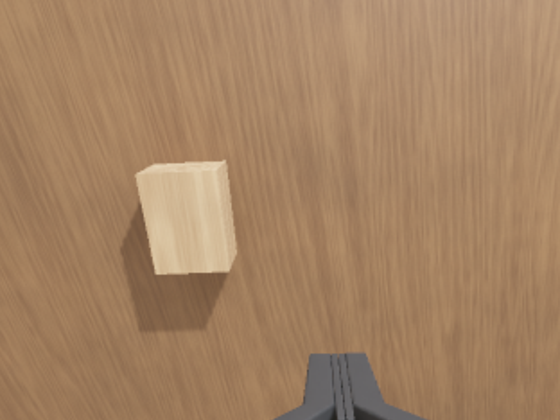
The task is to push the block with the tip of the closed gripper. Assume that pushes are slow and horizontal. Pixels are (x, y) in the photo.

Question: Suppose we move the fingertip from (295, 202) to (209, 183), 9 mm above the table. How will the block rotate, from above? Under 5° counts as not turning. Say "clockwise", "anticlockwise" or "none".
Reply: anticlockwise
